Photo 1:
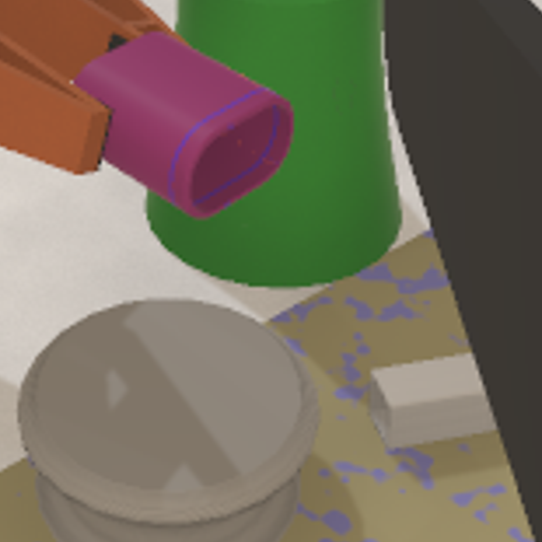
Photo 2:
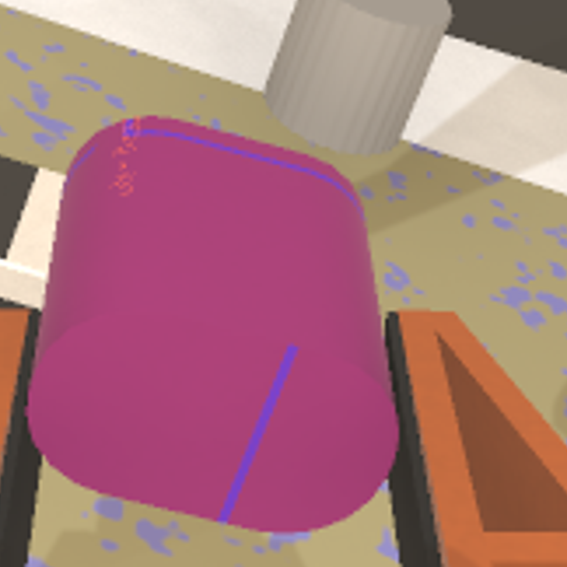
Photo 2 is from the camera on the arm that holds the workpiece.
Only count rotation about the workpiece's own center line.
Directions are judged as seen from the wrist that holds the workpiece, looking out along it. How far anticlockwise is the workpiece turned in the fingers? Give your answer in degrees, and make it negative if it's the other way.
-17
